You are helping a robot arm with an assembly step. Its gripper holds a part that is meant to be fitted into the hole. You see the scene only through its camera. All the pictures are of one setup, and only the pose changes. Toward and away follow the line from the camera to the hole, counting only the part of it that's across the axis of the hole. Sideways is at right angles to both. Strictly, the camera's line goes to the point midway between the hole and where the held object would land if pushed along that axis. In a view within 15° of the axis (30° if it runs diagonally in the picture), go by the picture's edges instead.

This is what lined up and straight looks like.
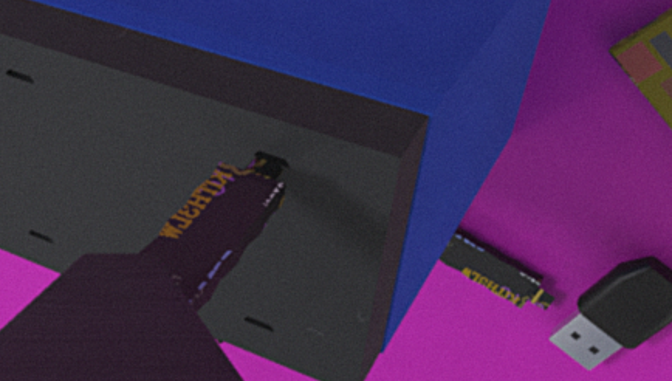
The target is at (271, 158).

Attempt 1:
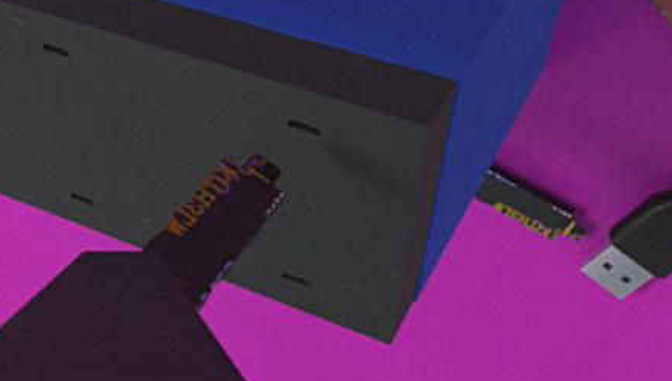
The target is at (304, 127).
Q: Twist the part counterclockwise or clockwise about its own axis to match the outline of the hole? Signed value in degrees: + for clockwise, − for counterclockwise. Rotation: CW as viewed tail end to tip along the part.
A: -19.6
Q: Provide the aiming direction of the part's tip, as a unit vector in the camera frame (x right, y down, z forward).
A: [0.50, -0.58, 0.64]

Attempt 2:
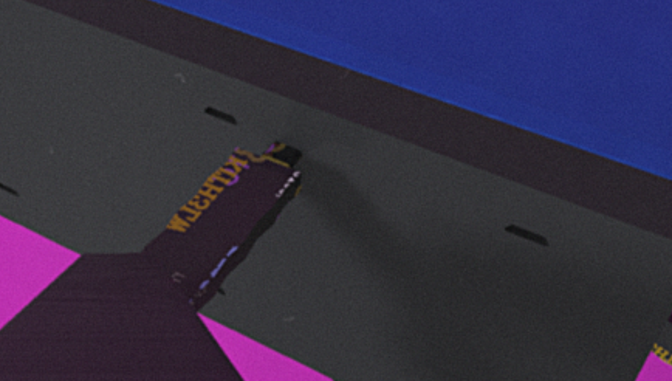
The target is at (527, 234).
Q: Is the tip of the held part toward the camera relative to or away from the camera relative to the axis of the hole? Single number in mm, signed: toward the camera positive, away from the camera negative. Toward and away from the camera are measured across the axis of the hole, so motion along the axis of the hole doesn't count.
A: -11.8
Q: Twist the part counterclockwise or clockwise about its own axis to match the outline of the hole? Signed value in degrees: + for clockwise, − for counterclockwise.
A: 1.1
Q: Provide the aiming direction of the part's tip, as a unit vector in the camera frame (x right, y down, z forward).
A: [0.56, -0.63, 0.54]

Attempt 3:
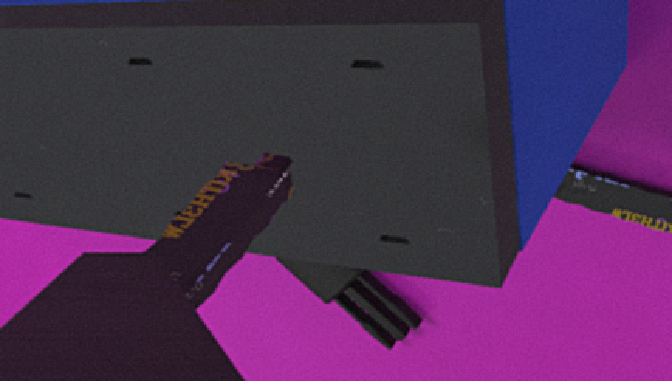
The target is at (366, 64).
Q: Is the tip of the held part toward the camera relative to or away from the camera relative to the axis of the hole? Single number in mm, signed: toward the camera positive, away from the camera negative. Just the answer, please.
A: -1.1
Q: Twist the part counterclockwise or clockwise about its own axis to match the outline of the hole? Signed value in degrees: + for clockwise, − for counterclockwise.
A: -4.9
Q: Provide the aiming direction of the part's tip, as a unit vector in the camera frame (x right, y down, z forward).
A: [0.53, -0.60, 0.60]

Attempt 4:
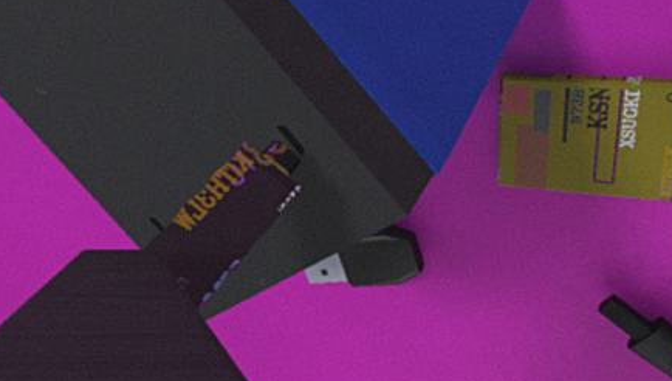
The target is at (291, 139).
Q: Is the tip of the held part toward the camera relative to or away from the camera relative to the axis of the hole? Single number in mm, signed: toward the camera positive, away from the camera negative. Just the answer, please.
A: 1.2
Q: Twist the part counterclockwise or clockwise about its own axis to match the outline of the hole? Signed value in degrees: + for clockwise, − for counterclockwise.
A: 15.8
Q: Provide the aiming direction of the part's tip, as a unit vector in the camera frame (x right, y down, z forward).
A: [0.56, -0.62, 0.55]

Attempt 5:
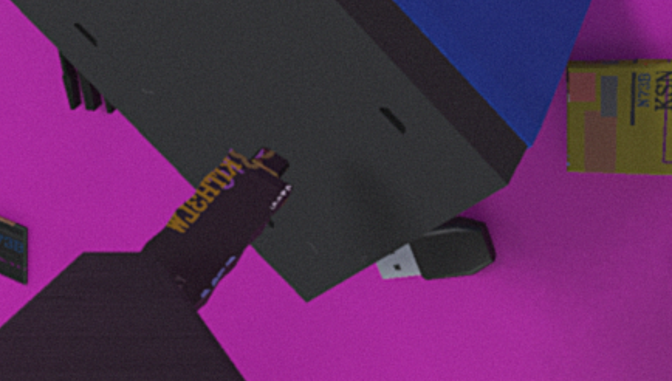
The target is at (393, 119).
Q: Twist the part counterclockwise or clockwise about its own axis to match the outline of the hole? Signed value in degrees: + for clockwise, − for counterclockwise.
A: 20.3
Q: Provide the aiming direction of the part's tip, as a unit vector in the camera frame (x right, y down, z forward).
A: [0.52, -0.61, 0.60]

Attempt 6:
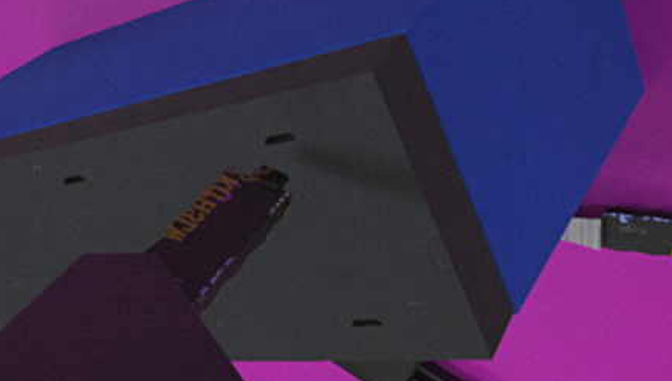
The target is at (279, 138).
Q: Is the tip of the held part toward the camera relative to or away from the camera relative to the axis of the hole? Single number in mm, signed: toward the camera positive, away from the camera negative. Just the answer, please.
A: -1.1
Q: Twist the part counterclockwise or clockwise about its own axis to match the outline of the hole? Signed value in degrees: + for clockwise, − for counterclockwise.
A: -33.4
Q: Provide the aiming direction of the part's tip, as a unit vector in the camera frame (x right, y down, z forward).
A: [0.52, -0.55, 0.65]

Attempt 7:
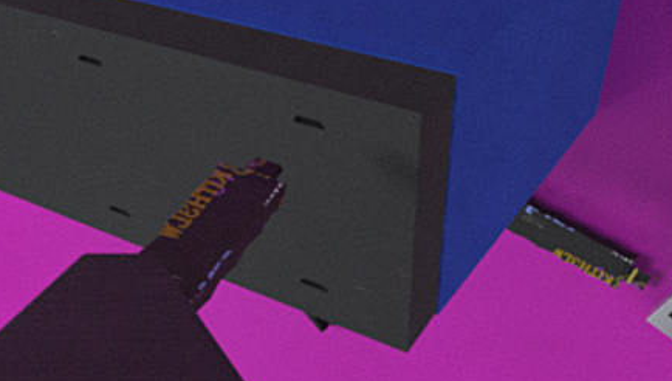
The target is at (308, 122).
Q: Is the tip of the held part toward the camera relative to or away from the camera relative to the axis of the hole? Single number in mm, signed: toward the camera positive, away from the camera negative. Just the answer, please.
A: 3.2
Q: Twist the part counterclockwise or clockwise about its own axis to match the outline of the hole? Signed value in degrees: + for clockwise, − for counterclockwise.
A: -6.3
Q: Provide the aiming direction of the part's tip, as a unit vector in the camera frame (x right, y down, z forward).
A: [0.50, -0.58, 0.64]
